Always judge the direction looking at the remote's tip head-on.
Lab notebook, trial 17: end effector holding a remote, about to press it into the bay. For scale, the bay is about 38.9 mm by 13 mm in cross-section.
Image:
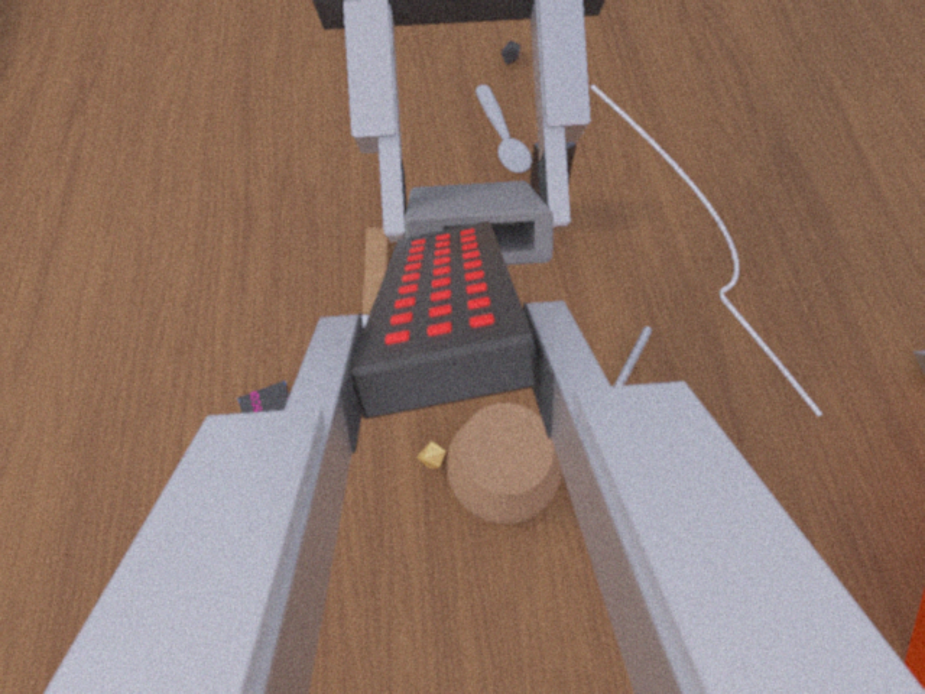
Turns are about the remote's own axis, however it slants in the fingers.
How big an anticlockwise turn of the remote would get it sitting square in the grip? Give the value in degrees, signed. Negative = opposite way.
9
